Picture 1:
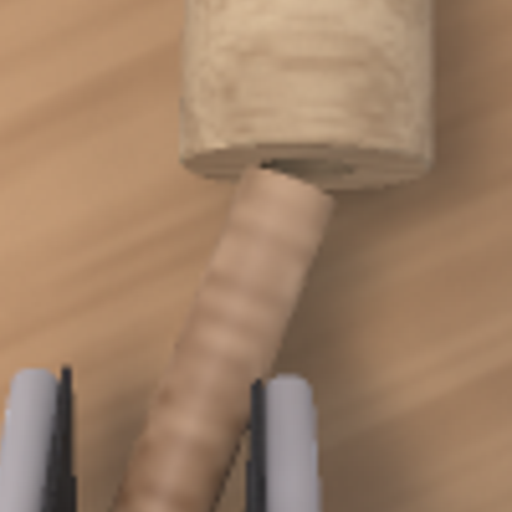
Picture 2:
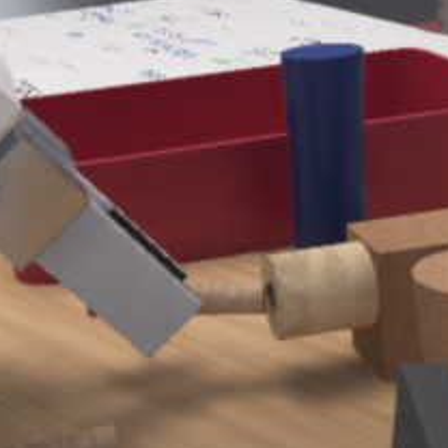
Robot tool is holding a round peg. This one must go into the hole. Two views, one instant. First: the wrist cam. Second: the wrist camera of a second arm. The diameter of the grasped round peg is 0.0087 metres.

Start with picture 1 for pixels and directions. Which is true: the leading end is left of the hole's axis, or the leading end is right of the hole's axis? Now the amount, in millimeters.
Left, 1 mm

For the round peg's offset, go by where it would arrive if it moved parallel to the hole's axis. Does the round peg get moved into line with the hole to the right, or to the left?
right

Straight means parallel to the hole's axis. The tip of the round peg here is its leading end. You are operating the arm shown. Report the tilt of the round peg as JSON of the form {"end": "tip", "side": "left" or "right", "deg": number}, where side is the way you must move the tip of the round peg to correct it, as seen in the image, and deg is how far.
{"end": "tip", "side": "left", "deg": 20}

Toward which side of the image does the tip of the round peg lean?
Right
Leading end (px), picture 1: (290, 185)
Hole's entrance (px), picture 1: (305, 168)
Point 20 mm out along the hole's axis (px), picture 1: (300, 390)
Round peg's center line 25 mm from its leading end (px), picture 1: (187, 445)
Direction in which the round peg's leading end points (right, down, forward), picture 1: [0.36, -0.93, 0.08]
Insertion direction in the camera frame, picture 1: [0.02, -1.00, 0.07]
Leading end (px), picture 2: (264, 297)
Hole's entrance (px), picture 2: (271, 298)
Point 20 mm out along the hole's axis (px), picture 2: (198, 309)
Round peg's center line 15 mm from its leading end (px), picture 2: (209, 298)
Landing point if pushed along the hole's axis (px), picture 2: (270, 296)
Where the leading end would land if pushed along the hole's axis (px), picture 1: (290, 167)
